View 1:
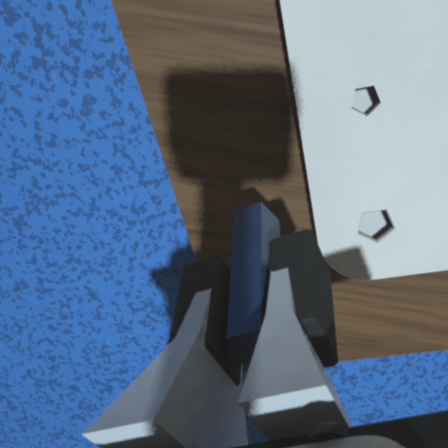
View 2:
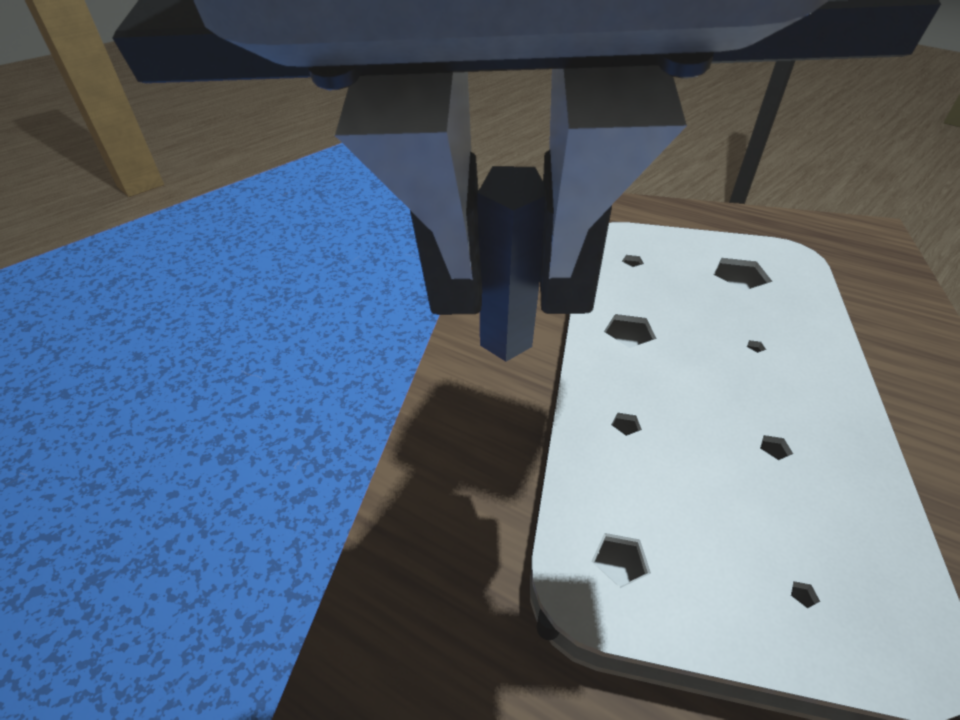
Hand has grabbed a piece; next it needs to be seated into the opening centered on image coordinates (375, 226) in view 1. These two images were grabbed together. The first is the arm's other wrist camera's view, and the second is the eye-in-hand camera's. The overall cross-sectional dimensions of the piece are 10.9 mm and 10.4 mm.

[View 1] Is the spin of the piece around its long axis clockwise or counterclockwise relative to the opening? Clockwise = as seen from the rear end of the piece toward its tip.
Counterclockwise
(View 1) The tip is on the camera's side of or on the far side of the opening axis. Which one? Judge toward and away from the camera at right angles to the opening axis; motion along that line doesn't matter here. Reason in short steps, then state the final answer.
View 1: tip at [255, 221], opening at [375, 226]
View 2: tip at [506, 339], opening at [621, 558]
Let g be the gap along the axis, d the offset away from view 1's camera, and s the offset to the right in view 1
s ≈ -32.6 mm
In view 1 it looks -8.7 mm out along the axis: 0.46 g + 0.87 d + 0.19 s = -8.7
In view 2 it looks 31.3 mm out along the axis: 0.48 g - 0.86 d + 0.17 s = 31.3
Solving: g = 36.8 mm, d = -22.3 mm
Final answer: Camera's side
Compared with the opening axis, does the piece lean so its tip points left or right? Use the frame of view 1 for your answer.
Left
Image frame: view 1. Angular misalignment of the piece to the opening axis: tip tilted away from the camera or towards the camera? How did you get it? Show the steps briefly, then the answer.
Tip at [255, 221]
30 mm back along its center line: [254, 312]
If it were straight, that would be at [241, 291]
The difference has a component of 23.4 px away from the camera
At about 4.29 px/mm, that's 23.4 / 4.29 = 5.5 mm
Its rear end leans asin(5.5 / 30) = 11° that way, so its tip points towards the camera
Final answer: Towards
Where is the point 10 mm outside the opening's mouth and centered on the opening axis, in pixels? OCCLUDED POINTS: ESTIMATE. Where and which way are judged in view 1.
[379, 241]
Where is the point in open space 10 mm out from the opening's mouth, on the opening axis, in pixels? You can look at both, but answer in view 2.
[629, 535]
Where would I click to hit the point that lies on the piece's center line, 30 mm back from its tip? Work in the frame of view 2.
[511, 231]
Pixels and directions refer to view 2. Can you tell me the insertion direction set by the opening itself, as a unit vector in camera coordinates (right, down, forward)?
[0.01, 0.71, 0.70]
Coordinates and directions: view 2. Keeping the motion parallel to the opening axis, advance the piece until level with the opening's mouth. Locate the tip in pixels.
[502, 445]
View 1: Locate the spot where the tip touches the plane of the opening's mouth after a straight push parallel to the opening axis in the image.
[265, 167]
